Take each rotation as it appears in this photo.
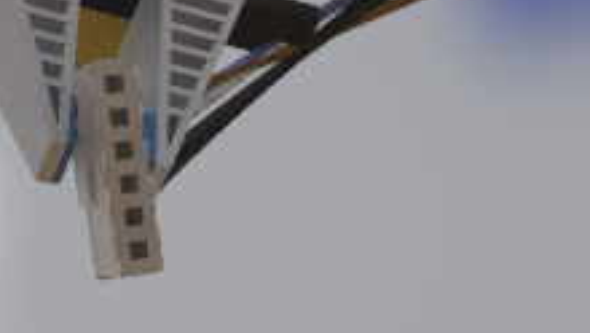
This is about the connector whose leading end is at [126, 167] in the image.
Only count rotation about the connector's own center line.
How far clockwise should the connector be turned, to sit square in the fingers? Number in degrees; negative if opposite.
+20
